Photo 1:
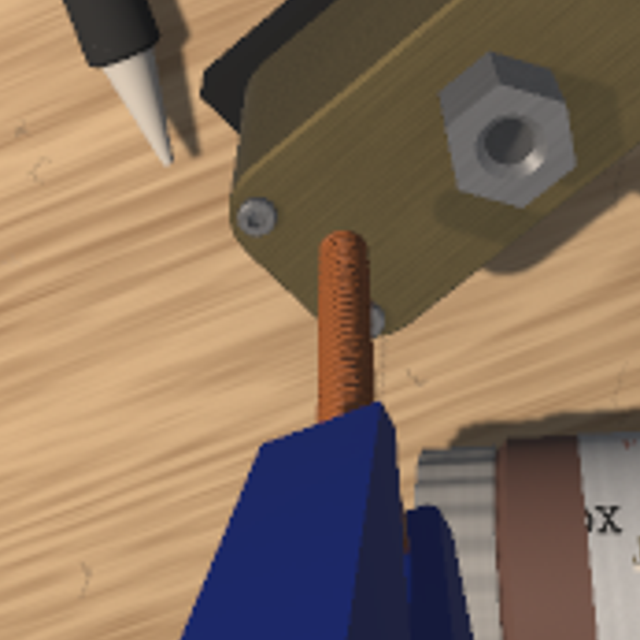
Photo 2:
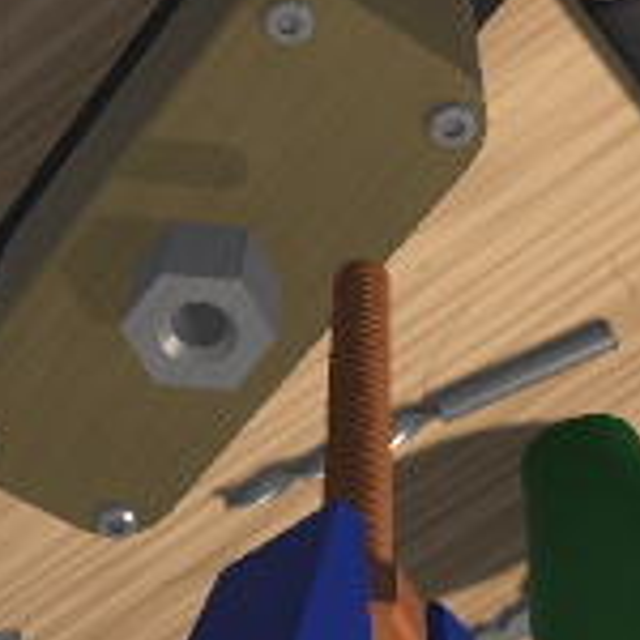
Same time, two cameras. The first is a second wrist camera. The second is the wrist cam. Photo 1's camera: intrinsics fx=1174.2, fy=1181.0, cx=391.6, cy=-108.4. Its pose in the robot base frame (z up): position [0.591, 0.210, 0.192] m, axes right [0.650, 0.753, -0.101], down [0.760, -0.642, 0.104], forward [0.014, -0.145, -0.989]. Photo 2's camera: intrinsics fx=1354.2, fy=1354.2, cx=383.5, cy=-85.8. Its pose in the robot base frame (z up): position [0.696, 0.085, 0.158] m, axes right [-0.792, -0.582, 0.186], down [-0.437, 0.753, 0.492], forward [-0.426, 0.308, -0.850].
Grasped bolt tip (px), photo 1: [343, 250]
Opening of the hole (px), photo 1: [511, 147]
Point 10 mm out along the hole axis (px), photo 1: [524, 188]
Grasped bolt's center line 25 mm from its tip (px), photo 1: [346, 393]
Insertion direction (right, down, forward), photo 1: [-0.05, -0.28, 0.96]
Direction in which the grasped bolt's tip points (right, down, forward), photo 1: [-0.05, -0.28, 0.96]
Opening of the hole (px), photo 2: [198, 333]
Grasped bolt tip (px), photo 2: [362, 280]
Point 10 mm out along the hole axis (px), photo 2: [185, 396]
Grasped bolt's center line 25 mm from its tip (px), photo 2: [357, 463]
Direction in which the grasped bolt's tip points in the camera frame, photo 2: [0.00, -0.38, 0.93]
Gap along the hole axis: 8.1 mm
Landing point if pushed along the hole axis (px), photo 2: [363, 233]
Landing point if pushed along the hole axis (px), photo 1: [343, 213]

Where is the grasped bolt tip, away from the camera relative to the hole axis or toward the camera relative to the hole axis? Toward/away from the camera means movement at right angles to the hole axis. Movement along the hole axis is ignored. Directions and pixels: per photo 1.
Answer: Away

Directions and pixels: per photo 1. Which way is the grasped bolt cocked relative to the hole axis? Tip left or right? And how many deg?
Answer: 0°

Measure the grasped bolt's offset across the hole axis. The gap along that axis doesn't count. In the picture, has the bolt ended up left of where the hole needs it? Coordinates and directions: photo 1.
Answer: Yes
